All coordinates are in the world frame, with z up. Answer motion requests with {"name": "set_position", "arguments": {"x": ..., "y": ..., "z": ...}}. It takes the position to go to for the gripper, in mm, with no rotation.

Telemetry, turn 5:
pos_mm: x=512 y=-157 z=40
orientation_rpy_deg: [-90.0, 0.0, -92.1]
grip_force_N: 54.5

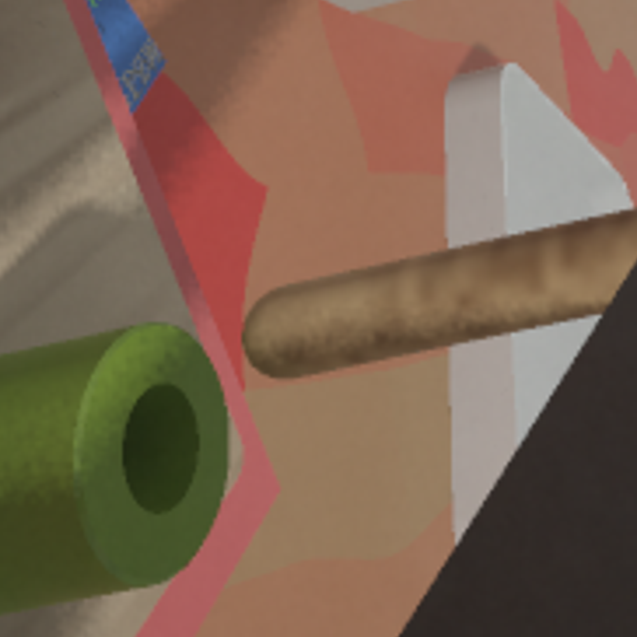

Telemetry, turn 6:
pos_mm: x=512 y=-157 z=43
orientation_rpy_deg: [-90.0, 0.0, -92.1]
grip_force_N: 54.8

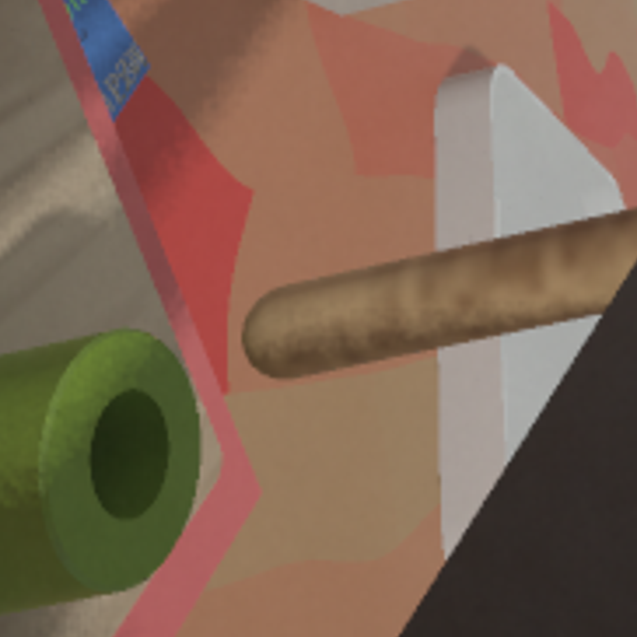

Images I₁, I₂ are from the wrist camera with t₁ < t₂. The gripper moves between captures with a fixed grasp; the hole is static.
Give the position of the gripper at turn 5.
x=512 y=-157 z=40

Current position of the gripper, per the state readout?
x=512 y=-157 z=43
